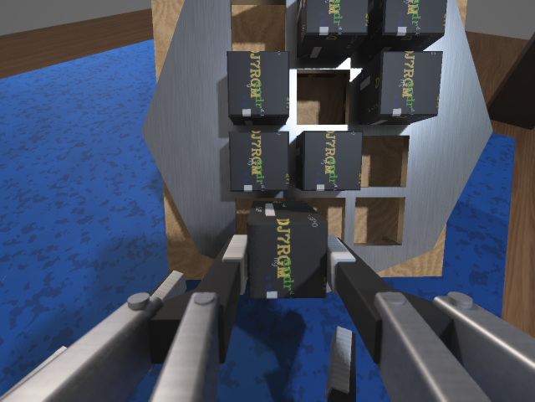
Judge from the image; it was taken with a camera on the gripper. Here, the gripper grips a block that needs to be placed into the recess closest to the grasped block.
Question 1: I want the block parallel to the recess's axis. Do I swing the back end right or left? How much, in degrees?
0°
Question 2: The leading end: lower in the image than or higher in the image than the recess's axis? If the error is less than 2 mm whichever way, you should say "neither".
neither
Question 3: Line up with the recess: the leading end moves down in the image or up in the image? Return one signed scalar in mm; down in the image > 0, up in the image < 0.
-0.6
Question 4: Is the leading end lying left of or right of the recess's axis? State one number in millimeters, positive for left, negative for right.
-11.0
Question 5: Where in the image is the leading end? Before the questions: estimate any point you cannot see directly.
(278, 225)
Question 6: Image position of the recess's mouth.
(260, 223)
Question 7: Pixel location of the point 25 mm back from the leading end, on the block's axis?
(281, 236)
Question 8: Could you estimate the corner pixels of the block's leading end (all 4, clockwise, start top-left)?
(254, 202), (302, 202), (301, 247), (255, 248)
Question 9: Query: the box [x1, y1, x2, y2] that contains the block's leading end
[254, 202, 302, 248]
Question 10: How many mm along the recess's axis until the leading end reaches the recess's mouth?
Hard to tell from nearly end-on: about 0 to 13 mm. A look from the side would settle it.
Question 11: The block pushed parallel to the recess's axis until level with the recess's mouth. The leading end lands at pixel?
(278, 223)
